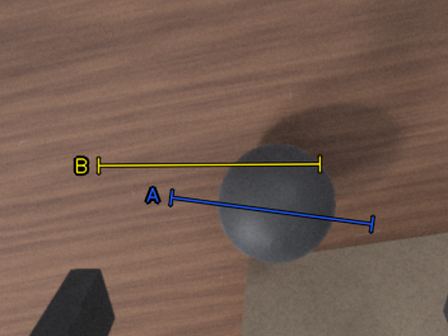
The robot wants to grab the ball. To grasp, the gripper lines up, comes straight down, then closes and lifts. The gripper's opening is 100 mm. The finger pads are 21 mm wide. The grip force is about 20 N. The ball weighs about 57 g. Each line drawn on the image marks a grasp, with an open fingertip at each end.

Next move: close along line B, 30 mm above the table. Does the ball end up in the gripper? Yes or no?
No
